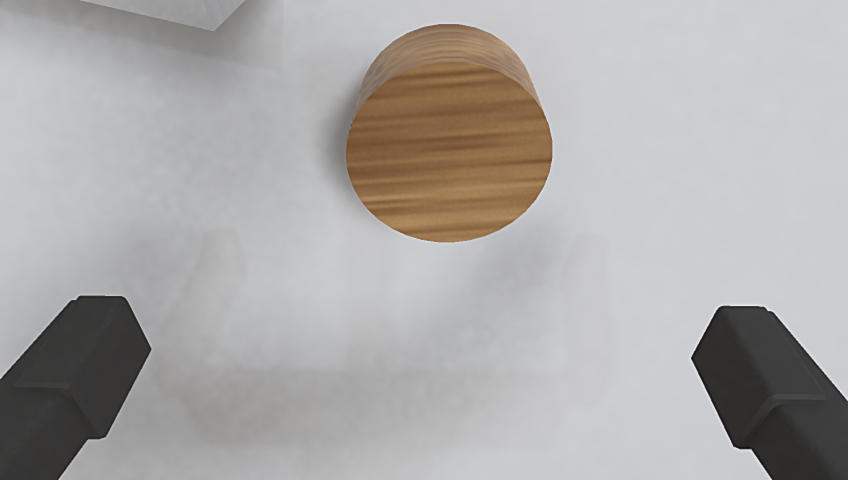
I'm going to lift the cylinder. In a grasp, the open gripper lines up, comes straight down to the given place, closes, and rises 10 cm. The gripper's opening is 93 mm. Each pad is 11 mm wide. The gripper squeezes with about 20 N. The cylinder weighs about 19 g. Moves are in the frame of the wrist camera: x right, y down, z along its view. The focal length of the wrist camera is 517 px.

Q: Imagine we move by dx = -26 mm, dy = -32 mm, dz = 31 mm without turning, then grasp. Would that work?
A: No

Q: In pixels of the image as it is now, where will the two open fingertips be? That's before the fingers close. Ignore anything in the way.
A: (102, 159) and (515, 165)

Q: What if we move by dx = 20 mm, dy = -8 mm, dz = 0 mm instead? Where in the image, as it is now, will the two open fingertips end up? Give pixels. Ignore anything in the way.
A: (260, 273) and (820, 282)

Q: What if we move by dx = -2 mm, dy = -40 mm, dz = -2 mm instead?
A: (124, 81) and (698, 90)

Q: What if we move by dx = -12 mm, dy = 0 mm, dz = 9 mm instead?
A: (101, 316) and (611, 324)
